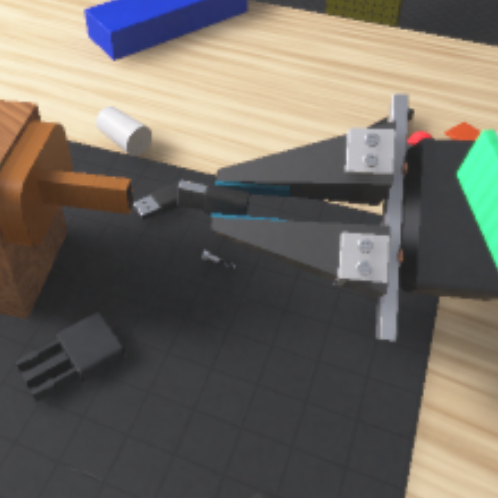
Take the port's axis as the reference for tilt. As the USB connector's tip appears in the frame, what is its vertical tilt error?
Tip tilted up
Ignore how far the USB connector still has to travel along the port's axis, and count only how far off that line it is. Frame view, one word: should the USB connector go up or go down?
down
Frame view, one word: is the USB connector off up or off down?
up
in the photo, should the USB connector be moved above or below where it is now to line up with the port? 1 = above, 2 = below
2
